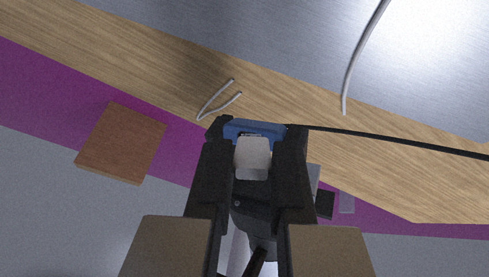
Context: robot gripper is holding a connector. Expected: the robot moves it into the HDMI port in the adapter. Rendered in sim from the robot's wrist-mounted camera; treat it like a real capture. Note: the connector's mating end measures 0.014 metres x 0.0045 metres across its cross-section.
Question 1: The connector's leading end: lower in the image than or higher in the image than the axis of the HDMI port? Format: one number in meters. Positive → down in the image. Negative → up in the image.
-0.002
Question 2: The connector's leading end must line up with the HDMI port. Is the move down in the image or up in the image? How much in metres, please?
Down, 0.002 m
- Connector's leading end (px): (253,137)
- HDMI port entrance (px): (248,136)
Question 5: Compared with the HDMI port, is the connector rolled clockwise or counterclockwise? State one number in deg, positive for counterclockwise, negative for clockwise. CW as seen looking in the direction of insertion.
0
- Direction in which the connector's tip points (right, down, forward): [0.05, -0.35, 0.93]
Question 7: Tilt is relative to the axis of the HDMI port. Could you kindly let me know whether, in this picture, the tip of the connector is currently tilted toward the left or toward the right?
The tip is tilted toward the left.
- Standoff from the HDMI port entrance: 0.005 m
